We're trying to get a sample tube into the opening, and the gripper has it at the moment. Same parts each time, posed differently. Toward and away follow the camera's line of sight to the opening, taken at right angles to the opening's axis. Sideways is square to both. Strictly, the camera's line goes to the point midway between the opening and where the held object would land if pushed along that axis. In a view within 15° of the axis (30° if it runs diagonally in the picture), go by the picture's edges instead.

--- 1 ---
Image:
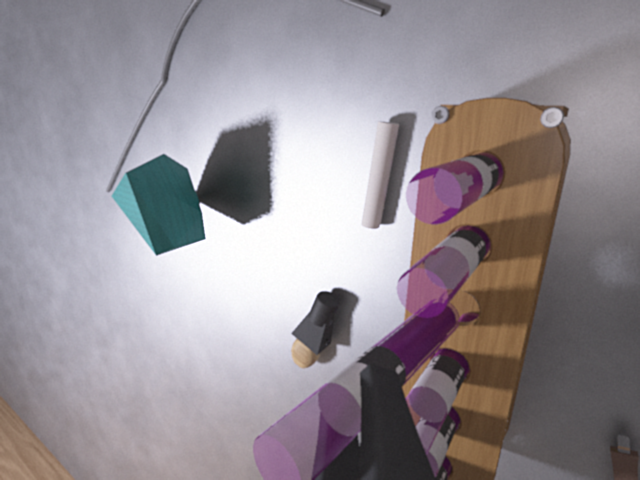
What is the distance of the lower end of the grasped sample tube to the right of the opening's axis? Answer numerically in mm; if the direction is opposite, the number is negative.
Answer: -4.0

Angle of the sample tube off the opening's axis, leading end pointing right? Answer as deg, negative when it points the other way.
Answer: 5

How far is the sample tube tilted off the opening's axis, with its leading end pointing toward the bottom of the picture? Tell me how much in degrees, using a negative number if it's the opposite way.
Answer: 2
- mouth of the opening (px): (458, 309)
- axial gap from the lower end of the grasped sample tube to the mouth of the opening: 6.4 mm

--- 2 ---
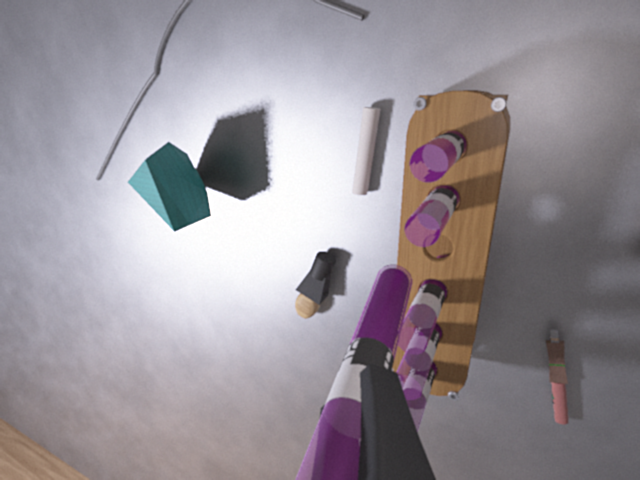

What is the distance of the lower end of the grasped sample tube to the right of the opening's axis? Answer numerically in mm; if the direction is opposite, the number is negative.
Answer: -9.0

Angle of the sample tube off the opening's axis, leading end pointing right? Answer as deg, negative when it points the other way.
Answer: -9

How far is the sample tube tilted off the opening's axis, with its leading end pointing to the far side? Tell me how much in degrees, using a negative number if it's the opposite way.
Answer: -2

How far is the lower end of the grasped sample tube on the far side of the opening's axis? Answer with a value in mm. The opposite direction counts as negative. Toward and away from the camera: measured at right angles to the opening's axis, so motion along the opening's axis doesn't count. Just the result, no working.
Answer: -4.9
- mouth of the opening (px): (438, 248)
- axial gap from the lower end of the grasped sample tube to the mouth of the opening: 57.4 mm

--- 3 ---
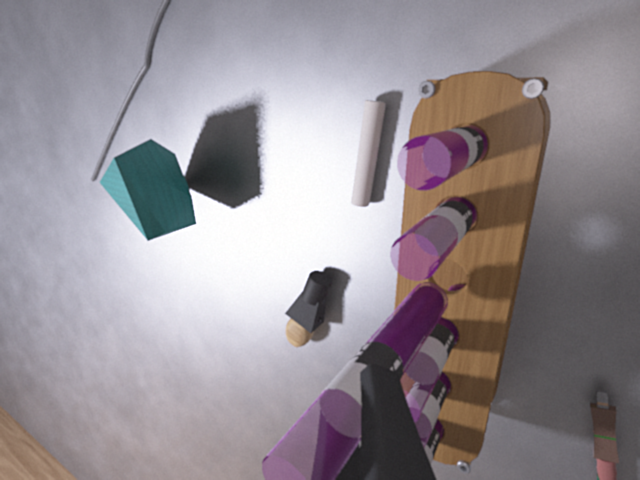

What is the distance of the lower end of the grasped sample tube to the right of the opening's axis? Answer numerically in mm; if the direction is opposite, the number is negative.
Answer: -2.5

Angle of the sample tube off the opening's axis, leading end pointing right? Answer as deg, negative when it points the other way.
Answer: 2

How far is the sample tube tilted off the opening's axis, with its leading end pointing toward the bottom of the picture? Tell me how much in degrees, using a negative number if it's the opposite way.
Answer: -2

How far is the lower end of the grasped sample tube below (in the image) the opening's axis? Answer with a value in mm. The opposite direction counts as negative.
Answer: 3.5
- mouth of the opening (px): (447, 278)
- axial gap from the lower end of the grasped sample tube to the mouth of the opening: 12.9 mm
